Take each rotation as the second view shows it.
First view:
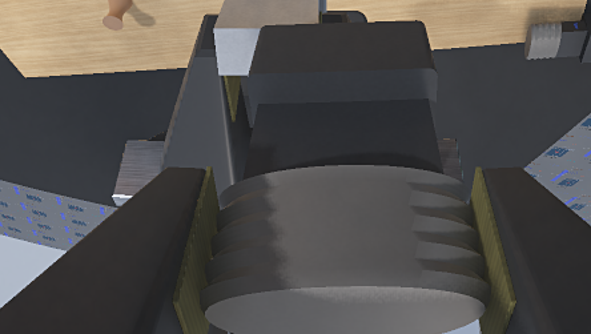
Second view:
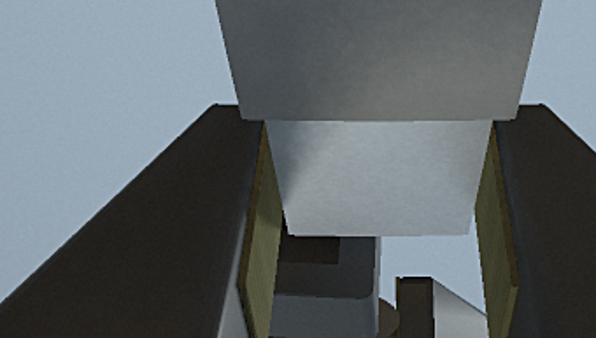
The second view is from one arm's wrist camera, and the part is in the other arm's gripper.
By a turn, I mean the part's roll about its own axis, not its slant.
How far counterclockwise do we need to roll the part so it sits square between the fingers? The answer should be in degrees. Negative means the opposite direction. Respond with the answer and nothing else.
+2
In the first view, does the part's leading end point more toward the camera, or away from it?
away
